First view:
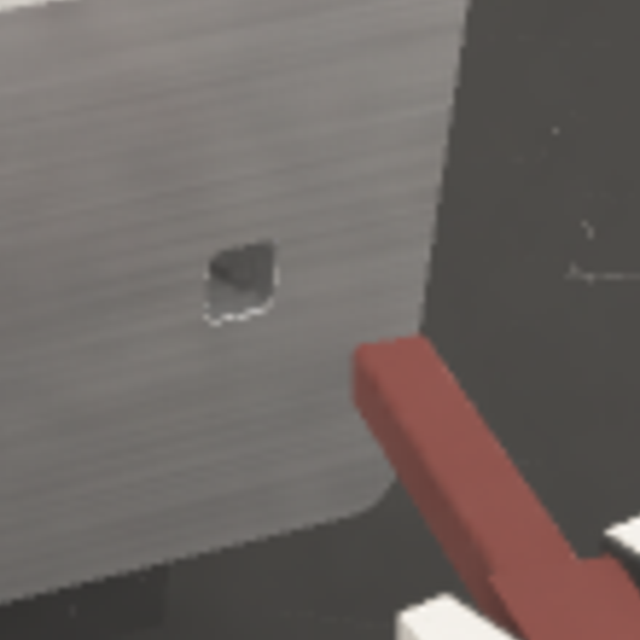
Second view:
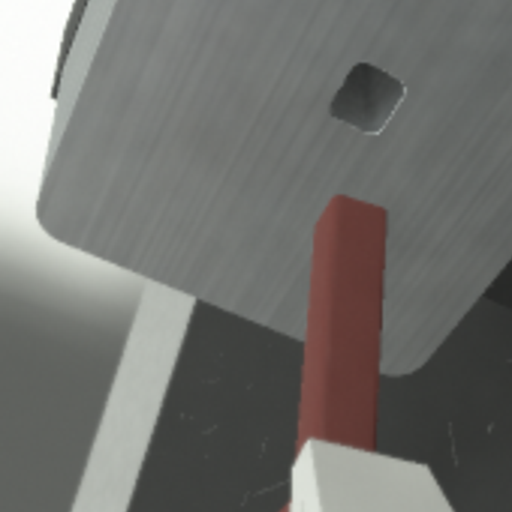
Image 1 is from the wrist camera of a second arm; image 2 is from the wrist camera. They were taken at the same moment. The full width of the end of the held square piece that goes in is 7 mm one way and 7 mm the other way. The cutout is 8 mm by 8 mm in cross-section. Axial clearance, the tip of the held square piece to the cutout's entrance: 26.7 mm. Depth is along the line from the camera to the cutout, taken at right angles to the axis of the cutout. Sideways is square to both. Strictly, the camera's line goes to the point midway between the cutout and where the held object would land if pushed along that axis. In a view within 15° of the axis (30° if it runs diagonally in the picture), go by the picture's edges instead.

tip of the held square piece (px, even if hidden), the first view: (388, 369)
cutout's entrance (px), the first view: (241, 281)
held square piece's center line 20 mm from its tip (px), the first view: (464, 486)
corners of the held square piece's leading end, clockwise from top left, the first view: (354, 347), (421, 335), (421, 390), (355, 402)
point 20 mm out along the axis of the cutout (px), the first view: (363, 364)
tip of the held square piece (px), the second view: (350, 217)
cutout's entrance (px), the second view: (367, 99)
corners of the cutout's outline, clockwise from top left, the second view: (358, 58), (409, 86), (376, 138), (326, 112)
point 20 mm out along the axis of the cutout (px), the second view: (382, 179)
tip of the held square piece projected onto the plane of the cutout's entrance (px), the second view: (334, 106)
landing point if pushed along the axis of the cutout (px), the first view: (221, 256)

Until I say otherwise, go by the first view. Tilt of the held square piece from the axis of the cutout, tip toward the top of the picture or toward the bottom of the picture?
up

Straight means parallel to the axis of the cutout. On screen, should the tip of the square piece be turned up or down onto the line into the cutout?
down

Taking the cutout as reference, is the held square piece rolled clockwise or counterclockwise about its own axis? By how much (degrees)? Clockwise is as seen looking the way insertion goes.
9 degrees counterclockwise

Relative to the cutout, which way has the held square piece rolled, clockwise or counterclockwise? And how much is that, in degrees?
9 degrees counterclockwise

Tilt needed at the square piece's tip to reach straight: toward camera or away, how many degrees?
Toward, 13°

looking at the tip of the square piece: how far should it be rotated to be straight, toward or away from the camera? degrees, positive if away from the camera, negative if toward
-13°

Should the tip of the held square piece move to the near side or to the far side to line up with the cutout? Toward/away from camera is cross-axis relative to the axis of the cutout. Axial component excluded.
far side

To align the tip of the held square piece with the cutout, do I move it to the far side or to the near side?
far side
